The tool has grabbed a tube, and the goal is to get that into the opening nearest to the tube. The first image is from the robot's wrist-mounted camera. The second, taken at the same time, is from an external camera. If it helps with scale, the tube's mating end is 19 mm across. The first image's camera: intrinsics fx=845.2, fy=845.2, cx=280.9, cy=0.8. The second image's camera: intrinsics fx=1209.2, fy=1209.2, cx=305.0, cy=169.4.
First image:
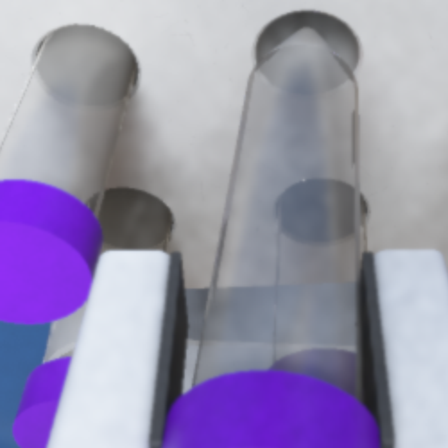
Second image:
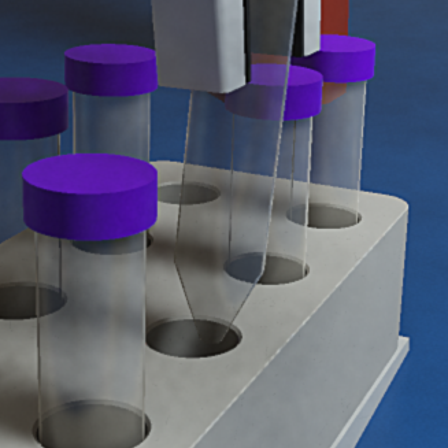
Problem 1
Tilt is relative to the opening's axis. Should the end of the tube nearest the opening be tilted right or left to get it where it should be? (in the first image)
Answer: left
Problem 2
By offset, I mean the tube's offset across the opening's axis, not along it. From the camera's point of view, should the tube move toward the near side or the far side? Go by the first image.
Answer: Toward the far side.
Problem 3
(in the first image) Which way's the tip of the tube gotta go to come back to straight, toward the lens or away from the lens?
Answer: Toward
